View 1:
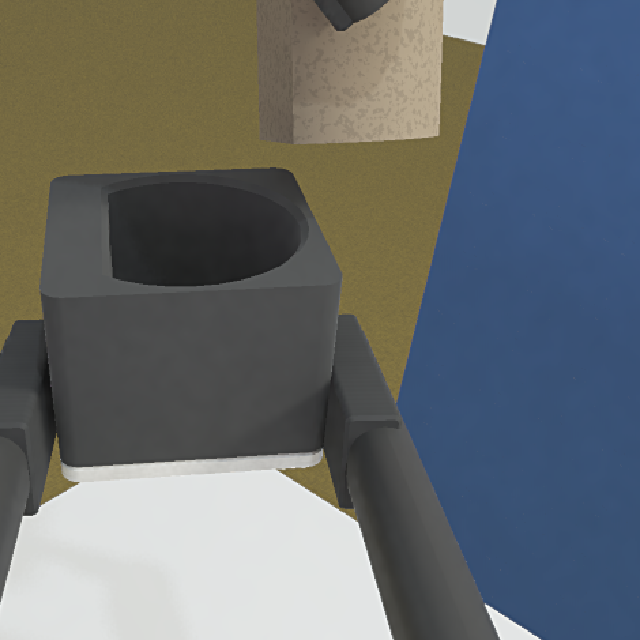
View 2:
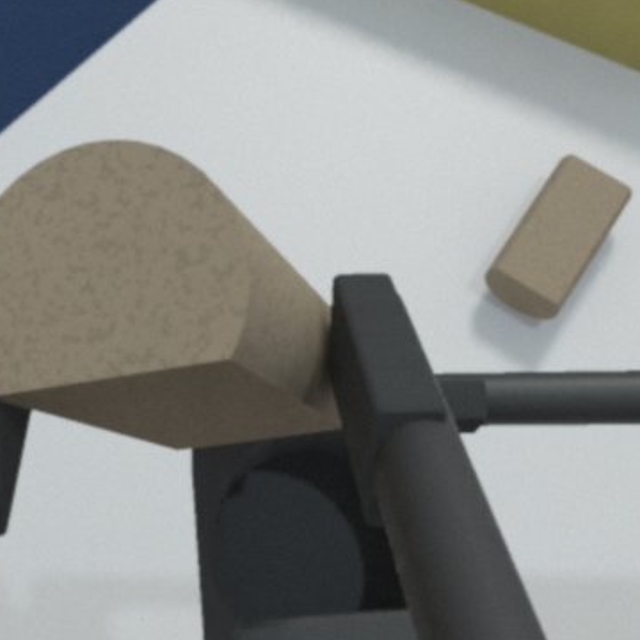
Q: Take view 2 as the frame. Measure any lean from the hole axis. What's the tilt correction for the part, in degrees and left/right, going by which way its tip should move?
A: 19° left

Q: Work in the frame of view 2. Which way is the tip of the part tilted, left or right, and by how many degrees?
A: Right, 19 degrees

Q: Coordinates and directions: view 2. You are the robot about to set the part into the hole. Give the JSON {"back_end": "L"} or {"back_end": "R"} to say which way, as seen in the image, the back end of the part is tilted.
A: {"back_end": "L"}

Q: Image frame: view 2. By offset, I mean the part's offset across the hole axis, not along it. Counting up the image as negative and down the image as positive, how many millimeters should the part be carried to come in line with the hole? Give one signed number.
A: +23 mm

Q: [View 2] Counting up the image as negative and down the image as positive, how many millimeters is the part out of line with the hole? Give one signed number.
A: -23 mm

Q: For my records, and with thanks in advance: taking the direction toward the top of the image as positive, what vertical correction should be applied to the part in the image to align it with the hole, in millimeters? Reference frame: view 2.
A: -23 mm

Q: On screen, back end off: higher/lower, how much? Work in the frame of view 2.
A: Lower, 2°

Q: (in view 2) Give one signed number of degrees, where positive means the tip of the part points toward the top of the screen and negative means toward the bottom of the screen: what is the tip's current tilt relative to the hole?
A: 2

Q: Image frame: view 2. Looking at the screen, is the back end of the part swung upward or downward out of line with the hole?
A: downward

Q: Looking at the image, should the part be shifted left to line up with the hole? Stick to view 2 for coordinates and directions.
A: No

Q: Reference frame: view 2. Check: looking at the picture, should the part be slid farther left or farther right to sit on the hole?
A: Farther right

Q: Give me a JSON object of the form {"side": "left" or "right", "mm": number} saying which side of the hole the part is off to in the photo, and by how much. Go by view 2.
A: {"side": "left", "mm": 12}
